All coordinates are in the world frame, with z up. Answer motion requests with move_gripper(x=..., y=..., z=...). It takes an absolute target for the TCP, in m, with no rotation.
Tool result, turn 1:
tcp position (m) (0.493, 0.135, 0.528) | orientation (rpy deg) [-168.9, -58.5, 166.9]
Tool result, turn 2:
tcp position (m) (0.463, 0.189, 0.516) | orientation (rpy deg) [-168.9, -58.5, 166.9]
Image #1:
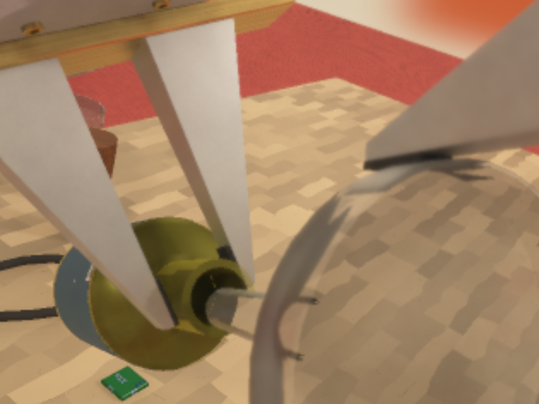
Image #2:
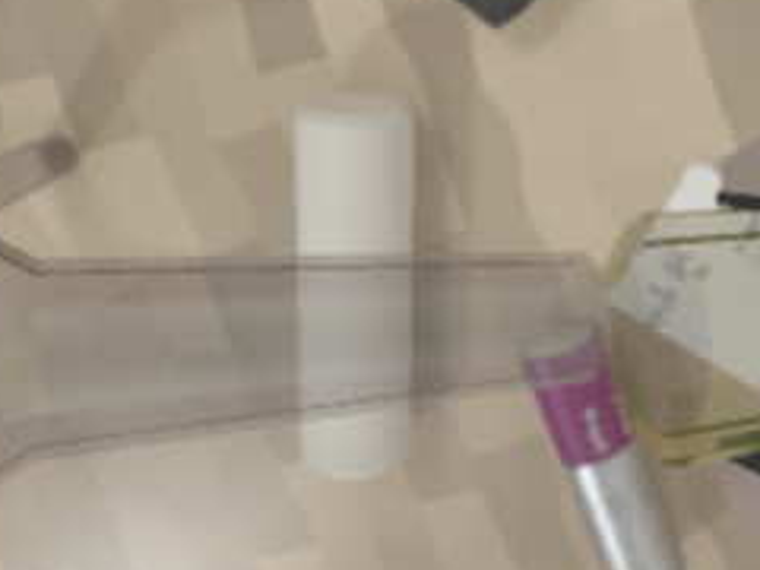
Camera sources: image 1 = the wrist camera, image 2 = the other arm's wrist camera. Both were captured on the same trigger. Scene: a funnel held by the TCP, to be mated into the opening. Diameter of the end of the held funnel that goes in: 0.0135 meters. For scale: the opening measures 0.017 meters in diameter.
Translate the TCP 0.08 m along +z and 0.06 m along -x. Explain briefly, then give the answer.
Now at (0.463, 0.189, 0.516)
Move by (-0.060, 0.000, 0.080)
x: 0.463 - 0.060 = 0.403
y: 0.189 + 0.000 = 0.189
z: 0.516 + 0.080 = 0.596
Answer: move_gripper(x=0.403, y=0.189, z=0.596)
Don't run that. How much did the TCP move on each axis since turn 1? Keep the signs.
(-0.030, 0.054, -0.012)
